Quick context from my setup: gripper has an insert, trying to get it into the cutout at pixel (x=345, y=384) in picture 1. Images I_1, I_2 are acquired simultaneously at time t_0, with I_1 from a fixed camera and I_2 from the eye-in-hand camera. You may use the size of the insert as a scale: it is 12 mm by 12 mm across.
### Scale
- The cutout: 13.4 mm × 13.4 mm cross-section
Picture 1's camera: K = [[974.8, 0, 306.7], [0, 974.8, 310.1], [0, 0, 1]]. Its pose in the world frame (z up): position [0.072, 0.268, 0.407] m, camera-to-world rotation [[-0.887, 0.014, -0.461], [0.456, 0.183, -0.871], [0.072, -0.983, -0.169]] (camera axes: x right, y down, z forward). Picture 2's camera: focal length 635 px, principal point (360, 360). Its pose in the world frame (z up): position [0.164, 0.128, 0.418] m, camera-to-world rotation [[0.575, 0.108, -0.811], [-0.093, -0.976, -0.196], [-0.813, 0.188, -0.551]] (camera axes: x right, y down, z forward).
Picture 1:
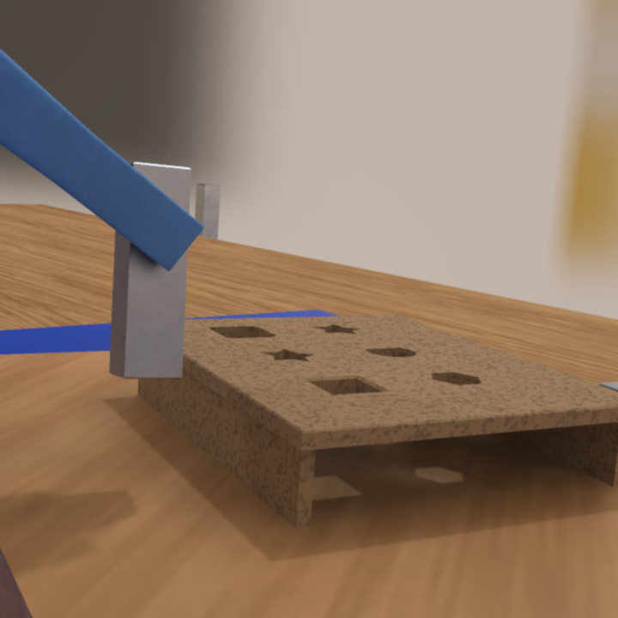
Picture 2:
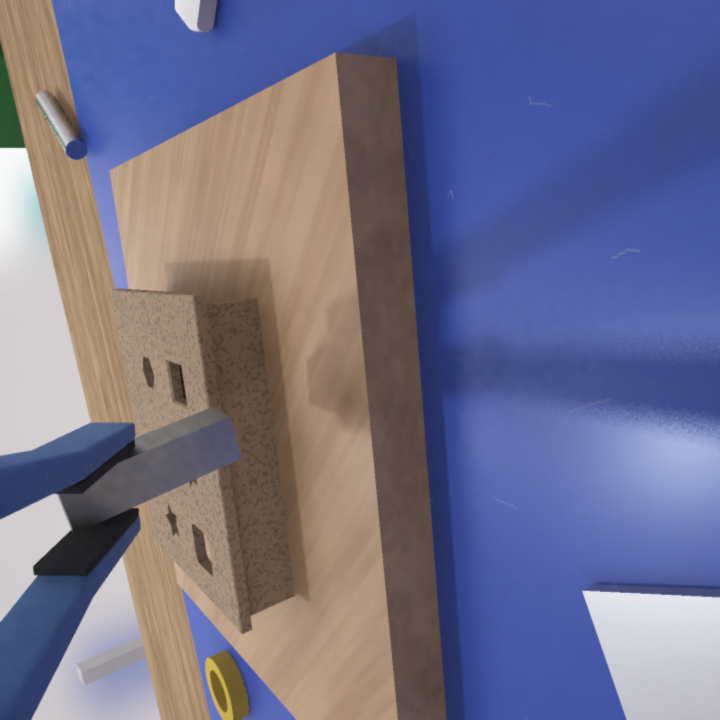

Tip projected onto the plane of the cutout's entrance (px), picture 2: (236, 429)
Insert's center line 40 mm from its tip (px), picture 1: (153, 183)
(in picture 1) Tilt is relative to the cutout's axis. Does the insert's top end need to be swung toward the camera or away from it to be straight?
The top end needs to be swung toward the camera.
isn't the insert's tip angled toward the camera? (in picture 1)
yes
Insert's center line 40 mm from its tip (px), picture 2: (73, 497)
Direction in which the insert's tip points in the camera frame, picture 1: [-0.04, 1.00, 0.00]
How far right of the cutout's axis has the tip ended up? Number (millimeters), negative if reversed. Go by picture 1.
-43.0
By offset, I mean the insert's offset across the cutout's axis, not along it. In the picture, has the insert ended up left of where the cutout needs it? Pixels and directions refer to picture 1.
Yes
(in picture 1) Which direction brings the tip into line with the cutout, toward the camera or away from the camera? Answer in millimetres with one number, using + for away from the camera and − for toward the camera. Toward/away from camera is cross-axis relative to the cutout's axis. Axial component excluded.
13.2
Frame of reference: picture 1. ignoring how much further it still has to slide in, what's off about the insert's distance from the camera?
it's too close
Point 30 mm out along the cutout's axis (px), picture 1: (356, 250)
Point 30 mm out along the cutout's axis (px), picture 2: (78, 405)
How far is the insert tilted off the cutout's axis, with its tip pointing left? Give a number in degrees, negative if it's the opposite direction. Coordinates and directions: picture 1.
-1
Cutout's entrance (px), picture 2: (176, 384)
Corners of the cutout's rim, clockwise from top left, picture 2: (166, 361), (180, 366), (187, 407), (172, 400)
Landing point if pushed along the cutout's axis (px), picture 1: (144, 388)
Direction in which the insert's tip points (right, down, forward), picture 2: [0.82, -0.34, 0.47]
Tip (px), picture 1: (145, 376)
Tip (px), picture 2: (228, 431)
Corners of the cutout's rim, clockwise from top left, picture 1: (305, 378), (356, 375), (387, 390), (334, 394)
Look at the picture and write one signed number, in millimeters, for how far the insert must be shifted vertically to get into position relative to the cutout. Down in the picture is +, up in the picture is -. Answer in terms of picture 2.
-16.9 mm
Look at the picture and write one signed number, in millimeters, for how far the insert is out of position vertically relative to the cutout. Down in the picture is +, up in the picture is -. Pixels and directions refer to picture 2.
+16.9 mm
